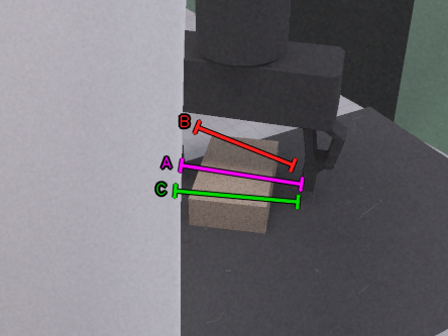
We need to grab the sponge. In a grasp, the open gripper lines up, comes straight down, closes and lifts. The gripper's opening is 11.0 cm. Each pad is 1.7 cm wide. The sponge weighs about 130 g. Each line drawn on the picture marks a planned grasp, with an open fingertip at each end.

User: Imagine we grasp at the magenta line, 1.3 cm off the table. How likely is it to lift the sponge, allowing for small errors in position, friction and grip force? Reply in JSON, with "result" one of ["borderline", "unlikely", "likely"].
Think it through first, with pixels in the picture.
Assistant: Open fingertips: (181, 165) and (301, 184)
Way in: clear.
The fingers overlap it by 1.4 cm from their tips.
Width at the pads: 6.3 cm
Once gripped, the pads press on it about 5° from head-on.
Weight: about 130 g
Center of mass: (236, 180), 1.0 cm horizontally from the middle of where it's gripped
The pads can hold that.
Answer: {"result": "likely"}
